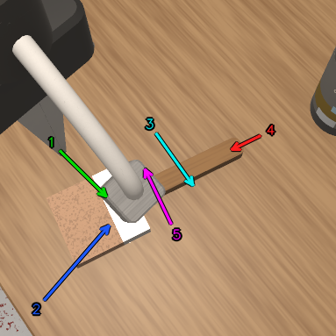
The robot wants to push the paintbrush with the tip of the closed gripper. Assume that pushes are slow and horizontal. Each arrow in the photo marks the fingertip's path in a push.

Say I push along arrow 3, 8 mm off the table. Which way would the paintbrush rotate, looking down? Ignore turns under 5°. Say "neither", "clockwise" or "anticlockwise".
clockwise
